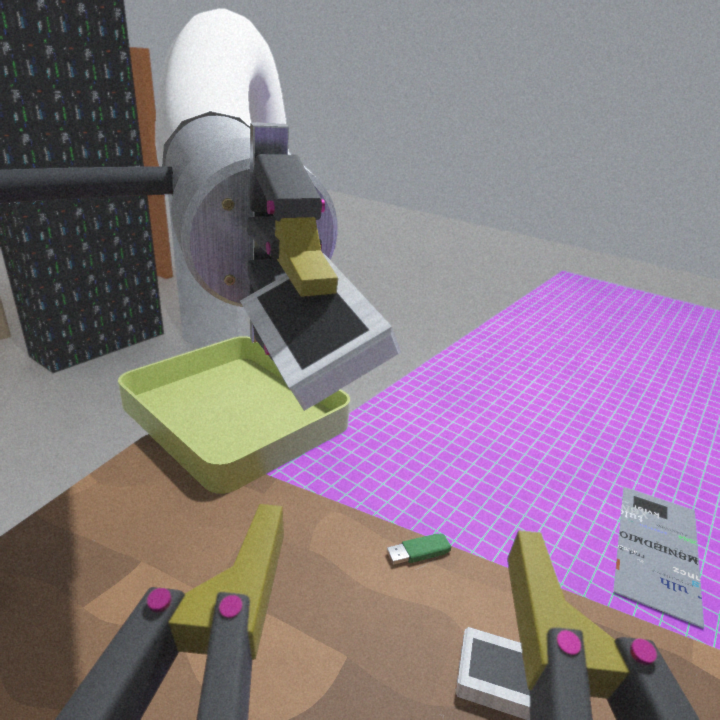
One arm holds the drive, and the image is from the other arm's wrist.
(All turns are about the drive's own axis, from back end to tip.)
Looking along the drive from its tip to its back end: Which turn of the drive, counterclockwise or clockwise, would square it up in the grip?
clockwise

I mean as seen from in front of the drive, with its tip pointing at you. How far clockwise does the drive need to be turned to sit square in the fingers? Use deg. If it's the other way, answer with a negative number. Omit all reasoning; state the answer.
27

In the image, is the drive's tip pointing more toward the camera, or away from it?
toward

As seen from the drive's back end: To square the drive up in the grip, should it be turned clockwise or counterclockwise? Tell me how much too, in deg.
counterclockwise, 27 deg
